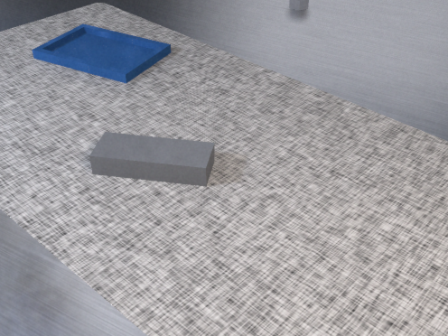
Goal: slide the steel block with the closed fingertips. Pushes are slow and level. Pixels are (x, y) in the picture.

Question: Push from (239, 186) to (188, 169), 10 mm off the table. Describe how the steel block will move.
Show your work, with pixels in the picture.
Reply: In the picture, it goes mostly left.
The center of mass is at (154, 158).
The push's line passes through the center of mass.
Pushing left, through the center of mass, slides it with almost no turn.
Answer: It slides along with almost no turn.
